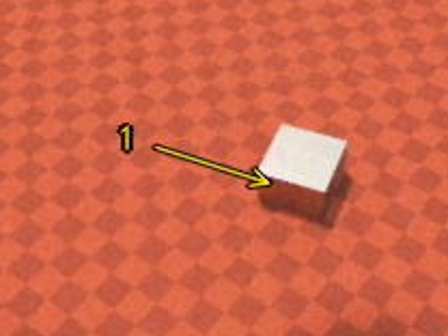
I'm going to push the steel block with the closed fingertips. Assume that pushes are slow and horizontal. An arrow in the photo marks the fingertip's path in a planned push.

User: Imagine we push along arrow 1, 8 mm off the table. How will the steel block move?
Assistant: It slides, and turns counterclockwise by about 15° (seen from above).
